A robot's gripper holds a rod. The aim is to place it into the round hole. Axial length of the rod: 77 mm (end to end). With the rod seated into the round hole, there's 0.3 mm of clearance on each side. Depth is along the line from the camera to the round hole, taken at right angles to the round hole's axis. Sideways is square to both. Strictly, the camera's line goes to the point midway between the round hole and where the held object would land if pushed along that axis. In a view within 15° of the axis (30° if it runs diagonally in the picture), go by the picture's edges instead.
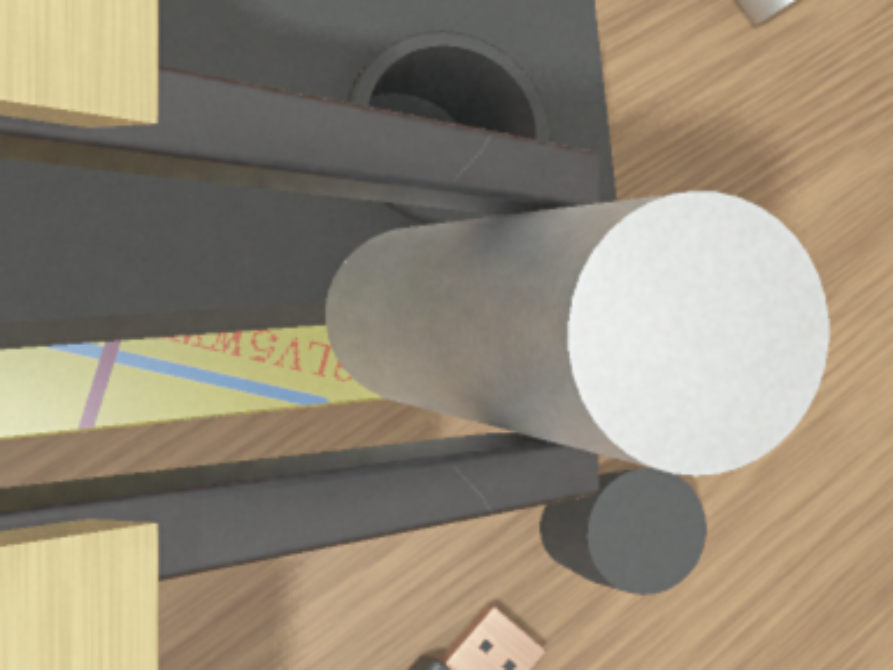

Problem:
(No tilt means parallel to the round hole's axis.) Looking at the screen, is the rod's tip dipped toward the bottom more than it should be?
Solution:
No
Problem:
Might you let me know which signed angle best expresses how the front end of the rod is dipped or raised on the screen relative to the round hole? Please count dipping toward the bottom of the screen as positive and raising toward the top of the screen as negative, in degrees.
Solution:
-6°
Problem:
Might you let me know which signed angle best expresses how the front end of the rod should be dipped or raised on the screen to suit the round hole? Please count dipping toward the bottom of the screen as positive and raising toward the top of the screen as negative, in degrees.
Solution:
+6°
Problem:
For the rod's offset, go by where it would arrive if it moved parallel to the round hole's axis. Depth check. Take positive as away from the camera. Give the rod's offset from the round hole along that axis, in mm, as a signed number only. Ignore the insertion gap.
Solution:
-19.7
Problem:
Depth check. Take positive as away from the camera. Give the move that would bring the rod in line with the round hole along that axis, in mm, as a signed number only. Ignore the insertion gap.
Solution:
+19.7
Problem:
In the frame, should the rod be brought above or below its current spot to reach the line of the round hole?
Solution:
Above
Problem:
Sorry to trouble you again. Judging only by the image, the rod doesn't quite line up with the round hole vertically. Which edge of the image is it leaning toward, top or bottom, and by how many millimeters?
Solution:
Bottom, 17.4 mm
